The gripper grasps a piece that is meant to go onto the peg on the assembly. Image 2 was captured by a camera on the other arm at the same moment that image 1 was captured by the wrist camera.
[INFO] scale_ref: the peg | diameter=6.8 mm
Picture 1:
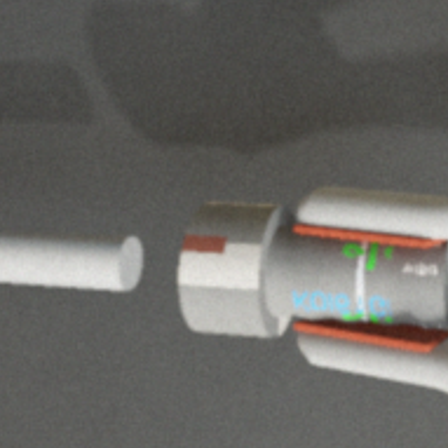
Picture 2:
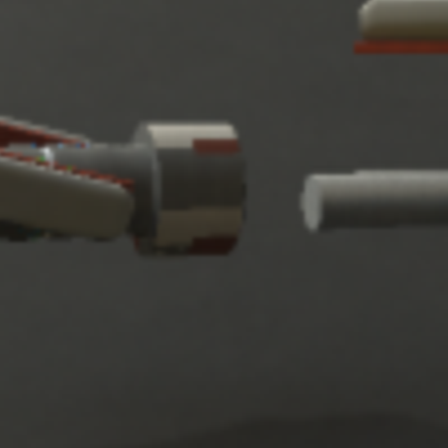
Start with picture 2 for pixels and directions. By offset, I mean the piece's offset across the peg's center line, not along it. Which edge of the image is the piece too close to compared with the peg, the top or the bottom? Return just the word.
top
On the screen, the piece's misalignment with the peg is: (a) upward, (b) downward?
(a) upward
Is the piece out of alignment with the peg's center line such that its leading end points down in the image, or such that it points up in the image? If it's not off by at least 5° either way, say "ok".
ok
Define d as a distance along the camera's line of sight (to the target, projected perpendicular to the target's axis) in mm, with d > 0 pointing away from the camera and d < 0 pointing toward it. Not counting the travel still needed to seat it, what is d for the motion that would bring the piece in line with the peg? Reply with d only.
1.7
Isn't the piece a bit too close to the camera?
Yes
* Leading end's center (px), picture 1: [203, 265]
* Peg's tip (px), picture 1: [130, 263]
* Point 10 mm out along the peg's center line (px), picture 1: [202, 267]
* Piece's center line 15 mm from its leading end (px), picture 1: [319, 272]
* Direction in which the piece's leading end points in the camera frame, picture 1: [-0.97, 0.00, 0.26]
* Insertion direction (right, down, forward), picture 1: [-0.97, 0.00, 0.26]
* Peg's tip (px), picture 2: [312, 202]
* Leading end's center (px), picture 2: [226, 188]
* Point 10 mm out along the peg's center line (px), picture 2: [232, 204]
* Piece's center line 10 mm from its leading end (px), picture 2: [143, 190]
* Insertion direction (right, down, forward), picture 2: [0.91, 0.01, 0.41]
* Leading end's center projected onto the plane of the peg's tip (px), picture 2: [316, 186]
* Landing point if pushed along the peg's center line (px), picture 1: [121, 260]
